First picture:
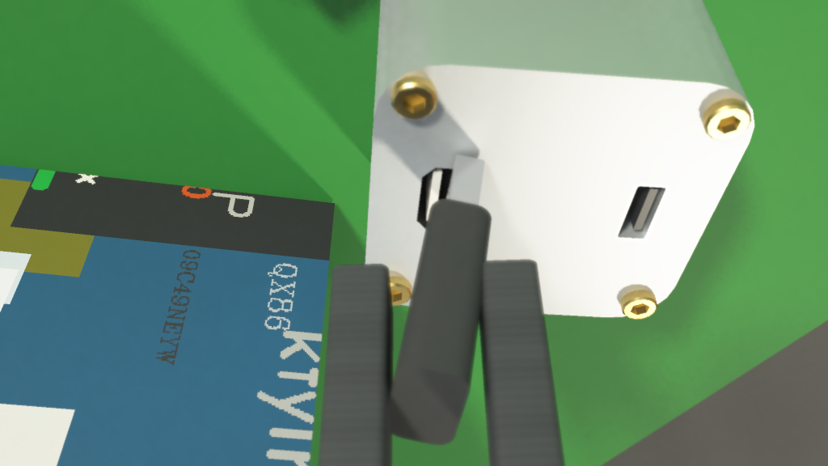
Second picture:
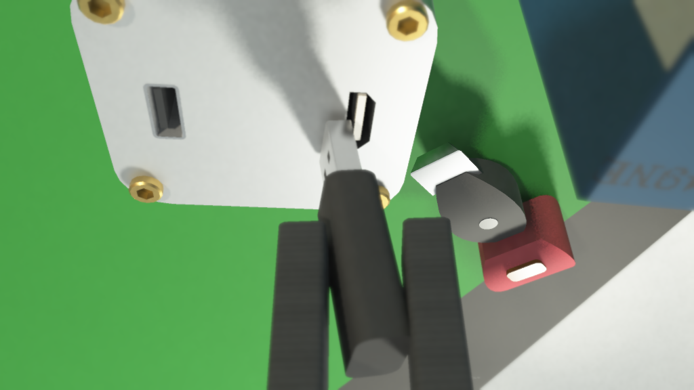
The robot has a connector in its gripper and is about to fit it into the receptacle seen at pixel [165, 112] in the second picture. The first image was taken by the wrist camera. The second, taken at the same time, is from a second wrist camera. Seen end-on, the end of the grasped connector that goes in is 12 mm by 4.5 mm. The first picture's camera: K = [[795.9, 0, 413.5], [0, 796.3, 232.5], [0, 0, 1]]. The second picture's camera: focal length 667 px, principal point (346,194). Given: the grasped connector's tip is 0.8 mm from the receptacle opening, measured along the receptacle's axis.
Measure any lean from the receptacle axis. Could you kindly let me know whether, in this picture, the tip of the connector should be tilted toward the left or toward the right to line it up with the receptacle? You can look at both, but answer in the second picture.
The tip should be tilted toward the right.

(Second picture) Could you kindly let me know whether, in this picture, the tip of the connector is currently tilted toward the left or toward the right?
The tip is tilted toward the left.

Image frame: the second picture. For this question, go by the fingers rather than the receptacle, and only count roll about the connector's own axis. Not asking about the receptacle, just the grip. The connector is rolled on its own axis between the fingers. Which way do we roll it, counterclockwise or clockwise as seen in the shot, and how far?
Counterclockwise, 10°

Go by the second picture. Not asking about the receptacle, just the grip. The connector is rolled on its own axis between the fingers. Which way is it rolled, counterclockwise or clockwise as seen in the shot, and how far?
Clockwise, 10°

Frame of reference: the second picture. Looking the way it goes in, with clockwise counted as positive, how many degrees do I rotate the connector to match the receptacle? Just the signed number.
-3

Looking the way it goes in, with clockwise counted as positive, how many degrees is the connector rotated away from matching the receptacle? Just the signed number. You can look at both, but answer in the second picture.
+3

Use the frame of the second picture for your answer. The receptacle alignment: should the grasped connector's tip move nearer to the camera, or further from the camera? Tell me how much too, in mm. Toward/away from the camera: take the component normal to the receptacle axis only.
1.6 mm nearer

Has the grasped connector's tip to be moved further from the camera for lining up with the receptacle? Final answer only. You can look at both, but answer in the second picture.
No
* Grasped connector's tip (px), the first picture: (463,185)
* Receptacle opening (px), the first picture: (641,213)
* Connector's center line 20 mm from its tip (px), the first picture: (448,276)
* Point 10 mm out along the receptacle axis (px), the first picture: (653,259)
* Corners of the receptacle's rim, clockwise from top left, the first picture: (637,185), (667,187), (644,239), (616,237)
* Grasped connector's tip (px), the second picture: (334,141)
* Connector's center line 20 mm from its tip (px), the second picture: (353,233)
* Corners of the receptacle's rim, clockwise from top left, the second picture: (146,85), (175,87), (183,137), (156,136)
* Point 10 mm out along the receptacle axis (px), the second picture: (156,155)
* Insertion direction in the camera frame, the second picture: [-0.02, -0.78, 0.62]
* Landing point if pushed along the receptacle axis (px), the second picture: (334,137)
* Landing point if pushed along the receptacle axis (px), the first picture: (463,182)
